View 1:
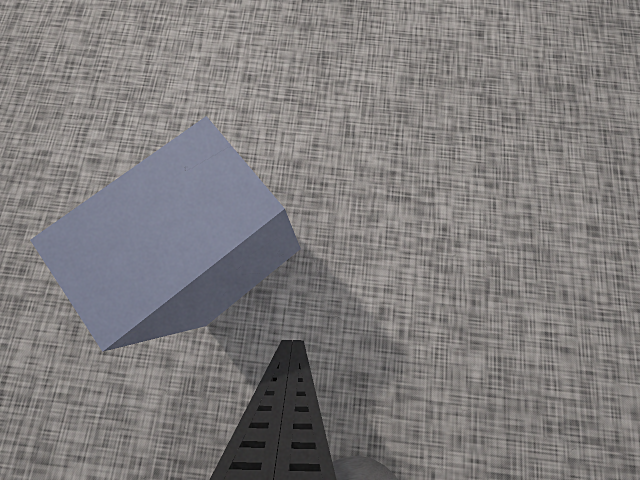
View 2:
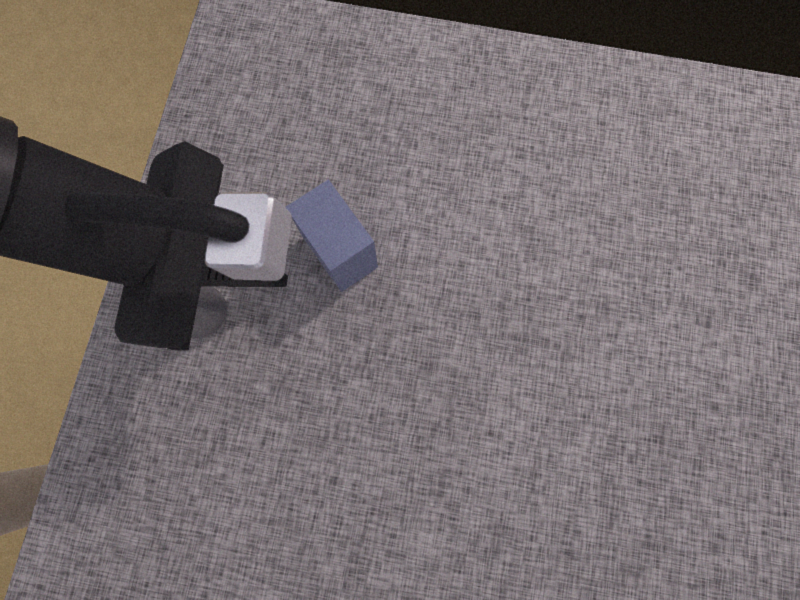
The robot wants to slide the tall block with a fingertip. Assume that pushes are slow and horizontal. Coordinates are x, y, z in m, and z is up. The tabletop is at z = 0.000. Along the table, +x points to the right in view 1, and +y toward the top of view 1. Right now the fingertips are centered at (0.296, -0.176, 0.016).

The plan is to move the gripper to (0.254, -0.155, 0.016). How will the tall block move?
It slides, and turns clockwise by about 30° (seen from above).
